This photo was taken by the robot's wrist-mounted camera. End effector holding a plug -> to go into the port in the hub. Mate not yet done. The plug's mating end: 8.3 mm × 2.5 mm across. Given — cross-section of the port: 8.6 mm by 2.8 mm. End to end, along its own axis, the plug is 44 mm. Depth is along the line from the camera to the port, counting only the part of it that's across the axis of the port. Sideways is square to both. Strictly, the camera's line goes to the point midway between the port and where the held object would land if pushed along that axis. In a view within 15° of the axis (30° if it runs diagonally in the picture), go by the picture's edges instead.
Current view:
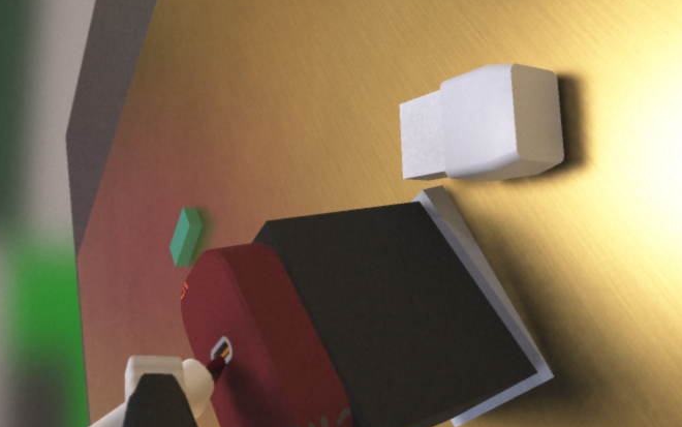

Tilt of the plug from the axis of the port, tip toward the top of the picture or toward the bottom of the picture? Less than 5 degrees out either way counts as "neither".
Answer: Up
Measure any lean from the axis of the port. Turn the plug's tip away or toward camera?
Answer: toward
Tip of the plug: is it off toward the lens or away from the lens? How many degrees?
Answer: Away from the lens, 14°
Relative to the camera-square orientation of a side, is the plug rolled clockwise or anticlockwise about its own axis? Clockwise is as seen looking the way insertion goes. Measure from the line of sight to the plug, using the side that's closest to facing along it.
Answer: Anticlockwise
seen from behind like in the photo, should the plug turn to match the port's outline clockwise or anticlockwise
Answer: clockwise
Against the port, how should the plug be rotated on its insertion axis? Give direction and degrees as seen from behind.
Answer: Clockwise 13°
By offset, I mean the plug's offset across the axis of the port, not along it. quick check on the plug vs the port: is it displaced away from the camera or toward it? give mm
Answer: toward the camera, 0.8 mm
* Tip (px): [217, 369]
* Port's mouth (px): [221, 354]
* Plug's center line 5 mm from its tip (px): [201, 381]
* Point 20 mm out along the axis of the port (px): [132, 377]
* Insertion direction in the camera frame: [0.86, -0.07, 0.50]
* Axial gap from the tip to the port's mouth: 2.0 mm
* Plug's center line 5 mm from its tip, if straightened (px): [196, 374]
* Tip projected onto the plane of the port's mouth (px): [226, 366]
